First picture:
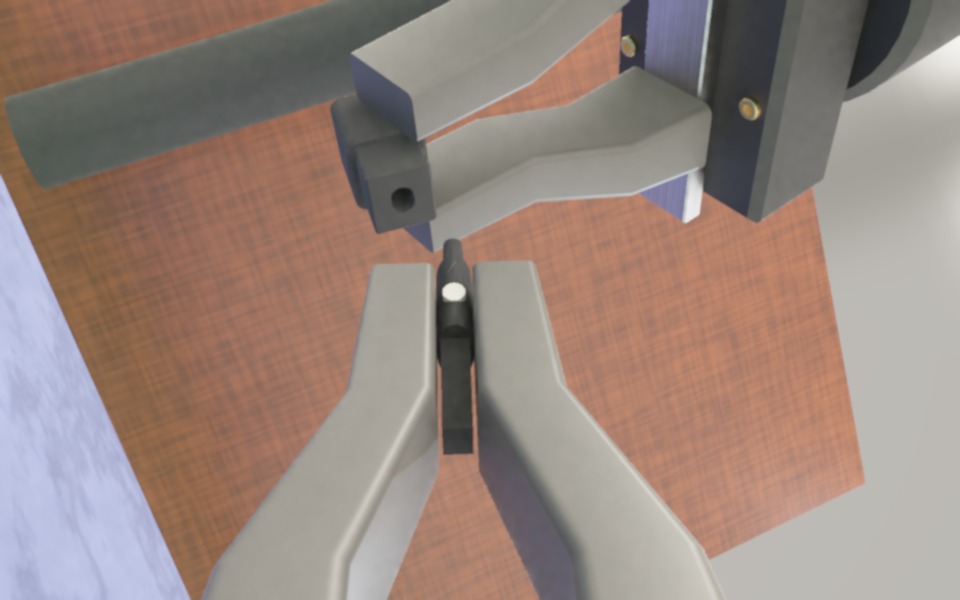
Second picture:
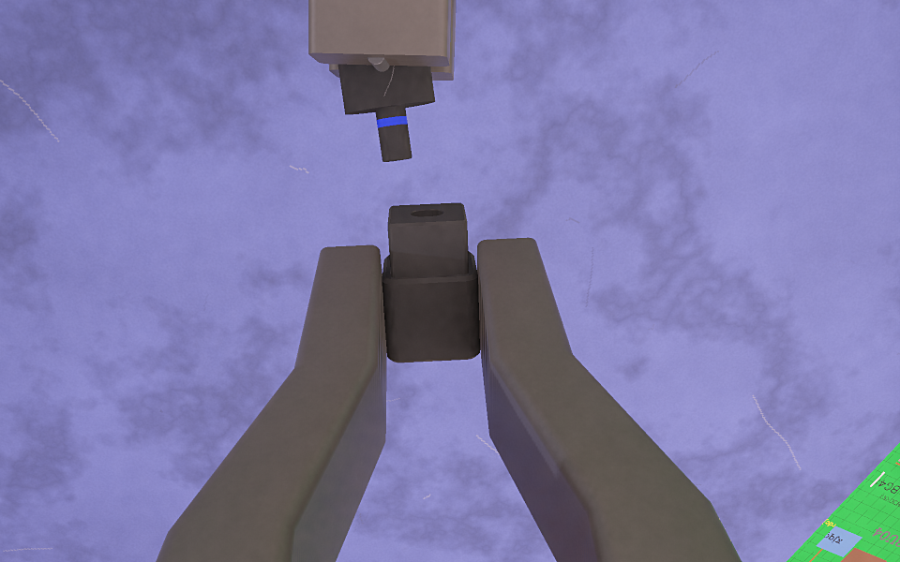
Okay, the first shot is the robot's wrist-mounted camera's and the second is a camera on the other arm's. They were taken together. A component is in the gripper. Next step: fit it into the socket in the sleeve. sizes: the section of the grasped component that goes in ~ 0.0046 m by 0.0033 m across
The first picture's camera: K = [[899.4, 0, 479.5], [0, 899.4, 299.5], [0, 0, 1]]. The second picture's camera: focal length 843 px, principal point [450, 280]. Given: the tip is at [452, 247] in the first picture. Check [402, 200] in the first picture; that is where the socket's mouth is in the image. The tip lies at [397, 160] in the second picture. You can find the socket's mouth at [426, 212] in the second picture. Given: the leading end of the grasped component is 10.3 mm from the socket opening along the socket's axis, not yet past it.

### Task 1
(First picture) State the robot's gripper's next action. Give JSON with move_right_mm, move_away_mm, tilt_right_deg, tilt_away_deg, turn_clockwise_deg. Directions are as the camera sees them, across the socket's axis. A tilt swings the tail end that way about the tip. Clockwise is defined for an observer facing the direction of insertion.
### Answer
{"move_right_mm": -4.6, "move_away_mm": -5.2, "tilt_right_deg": 16, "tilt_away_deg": -2, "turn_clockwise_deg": -3}

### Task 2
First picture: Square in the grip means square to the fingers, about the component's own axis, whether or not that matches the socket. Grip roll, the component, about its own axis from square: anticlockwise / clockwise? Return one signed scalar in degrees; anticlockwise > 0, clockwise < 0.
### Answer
0

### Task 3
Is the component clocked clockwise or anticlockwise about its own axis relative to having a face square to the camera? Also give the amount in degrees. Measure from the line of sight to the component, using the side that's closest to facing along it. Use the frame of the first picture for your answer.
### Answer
0°
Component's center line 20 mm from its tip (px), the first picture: [455, 342]
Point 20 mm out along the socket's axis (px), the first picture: [433, 275]
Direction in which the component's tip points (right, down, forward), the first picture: [-0.04, -0.77, 0.64]
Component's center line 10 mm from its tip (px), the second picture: [388, 94]
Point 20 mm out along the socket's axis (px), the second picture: [421, 89]
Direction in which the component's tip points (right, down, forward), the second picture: [0.13, 0.99, 0.09]
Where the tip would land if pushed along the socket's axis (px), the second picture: [401, 223]
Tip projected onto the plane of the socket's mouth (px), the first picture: [436, 211]

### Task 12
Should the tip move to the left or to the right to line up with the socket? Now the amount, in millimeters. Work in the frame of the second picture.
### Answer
4.2 mm right
